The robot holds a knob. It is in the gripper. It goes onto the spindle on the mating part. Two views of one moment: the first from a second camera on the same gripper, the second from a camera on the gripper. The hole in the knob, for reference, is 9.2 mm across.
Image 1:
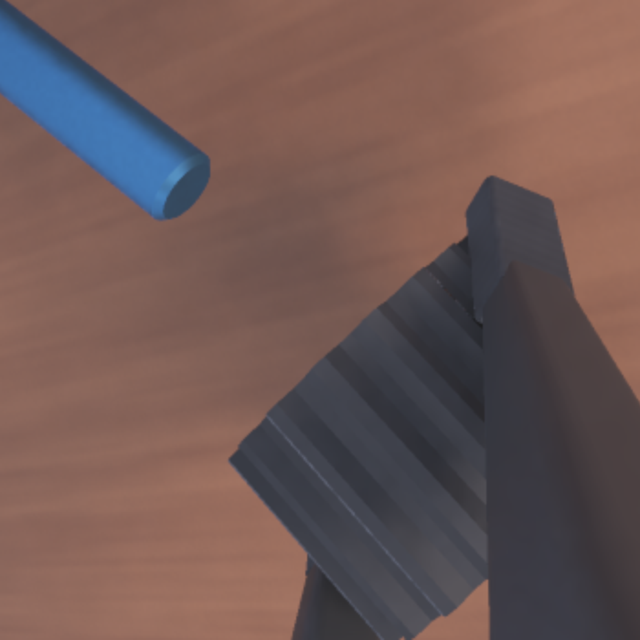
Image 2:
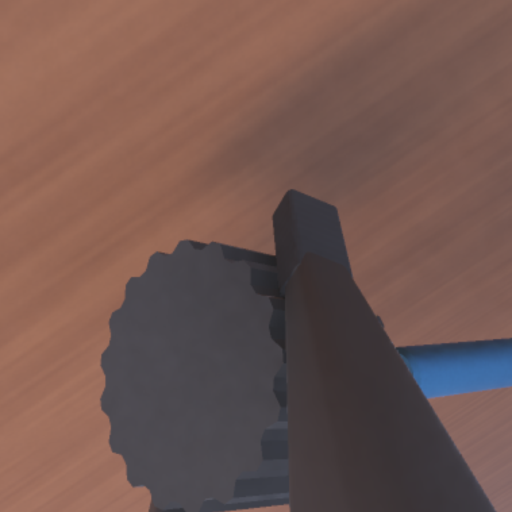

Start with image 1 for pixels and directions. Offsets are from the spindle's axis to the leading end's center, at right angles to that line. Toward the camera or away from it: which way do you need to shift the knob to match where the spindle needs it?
Toward

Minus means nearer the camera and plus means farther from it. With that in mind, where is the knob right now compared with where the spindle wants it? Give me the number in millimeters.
+1 mm

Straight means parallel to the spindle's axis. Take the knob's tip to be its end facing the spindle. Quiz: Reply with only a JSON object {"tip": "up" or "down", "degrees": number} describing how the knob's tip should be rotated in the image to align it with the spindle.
{"tip": "down", "degrees": 9}

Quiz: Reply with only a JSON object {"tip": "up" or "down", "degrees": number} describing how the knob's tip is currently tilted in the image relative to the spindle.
{"tip": "up", "degrees": 9}

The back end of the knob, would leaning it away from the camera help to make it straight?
No

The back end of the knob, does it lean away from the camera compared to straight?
Yes
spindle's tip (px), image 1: [187, 191]
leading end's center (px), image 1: [352, 348]
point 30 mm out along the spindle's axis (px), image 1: [407, 365]
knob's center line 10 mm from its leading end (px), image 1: [420, 422]
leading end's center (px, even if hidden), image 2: [293, 377]
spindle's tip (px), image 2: [395, 374]
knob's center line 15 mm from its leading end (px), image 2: [220, 373]
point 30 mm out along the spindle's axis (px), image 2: [255, 390]
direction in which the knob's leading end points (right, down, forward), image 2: [0.74, 0.19, 0.65]
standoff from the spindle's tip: 24 mm
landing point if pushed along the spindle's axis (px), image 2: [404, 366]
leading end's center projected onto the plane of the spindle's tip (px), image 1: [178, 209]

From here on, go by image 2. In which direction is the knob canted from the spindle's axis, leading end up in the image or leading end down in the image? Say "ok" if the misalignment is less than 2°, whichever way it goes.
down

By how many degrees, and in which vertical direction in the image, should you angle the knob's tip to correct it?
6° up

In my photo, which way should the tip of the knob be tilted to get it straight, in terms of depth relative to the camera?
Toward the camera

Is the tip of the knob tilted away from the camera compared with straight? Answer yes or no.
yes
